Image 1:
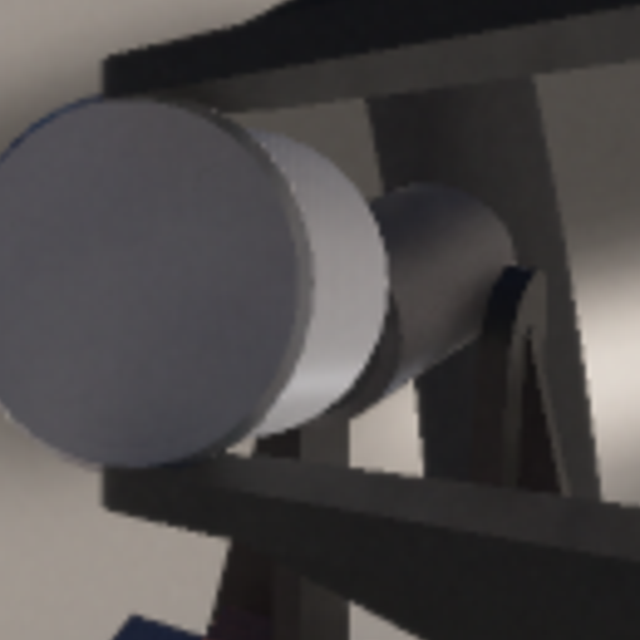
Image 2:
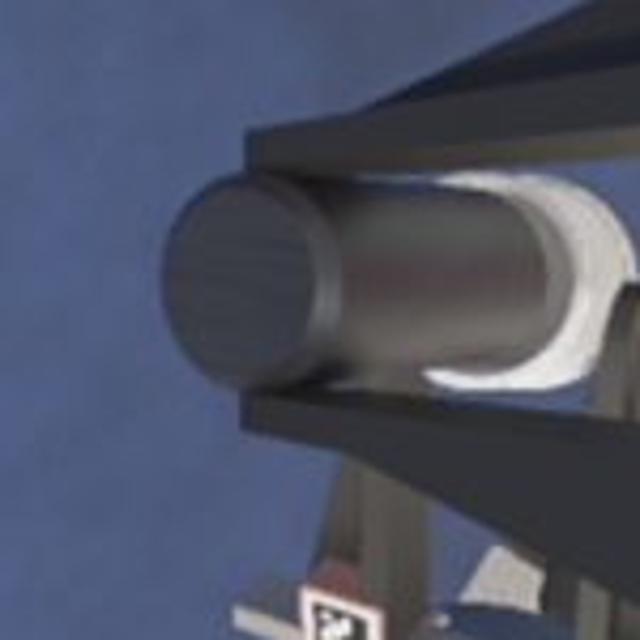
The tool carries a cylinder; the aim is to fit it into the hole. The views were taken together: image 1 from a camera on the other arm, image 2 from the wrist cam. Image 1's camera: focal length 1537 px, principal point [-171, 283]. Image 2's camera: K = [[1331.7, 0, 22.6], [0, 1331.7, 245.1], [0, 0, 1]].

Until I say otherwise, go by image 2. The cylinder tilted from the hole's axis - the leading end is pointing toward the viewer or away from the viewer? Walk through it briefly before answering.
Leading end at [466, 275]
50 mm back along its center line: [251, 282]
If it were straight, that would be at [326, 270]
The difference has a component of 78.2 px away from the viewer
At about 8.45 px/mm, that's 78.2 / 8.45 = 9.3 mm
Its back end leans asin(9.3 / 50) = 11° that way, so its leading end points toward the viewer
So: Toward
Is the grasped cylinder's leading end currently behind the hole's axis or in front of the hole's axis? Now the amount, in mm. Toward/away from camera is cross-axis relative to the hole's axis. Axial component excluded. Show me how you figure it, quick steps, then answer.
Image 2: leading end at [466, 275], hole at [473, 280]
Image 1: leading end at [296, 334], hole at [231, 283]
Let g be the gap along the axis, d the offset away from image 2's camera, and s the offset downward in image 2
s ≈ -0.7 mm
In image 2 it looks 1.0 mm out along the axis: 0.28 g + 0.96 d + 0.01 s = 1.0
In image 1 it looks 7.9 mm out along the axis: 0.36 g + 0.14 d + 0.92 s = 7.9
Solving: g = 26.3 mm, d = -6.6 mm
So: In front, 6.6 mm
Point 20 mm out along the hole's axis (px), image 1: [293, 283]
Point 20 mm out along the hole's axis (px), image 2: [433, 279]
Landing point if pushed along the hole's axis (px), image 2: [517, 277]
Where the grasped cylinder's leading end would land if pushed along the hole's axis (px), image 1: [217, 340]
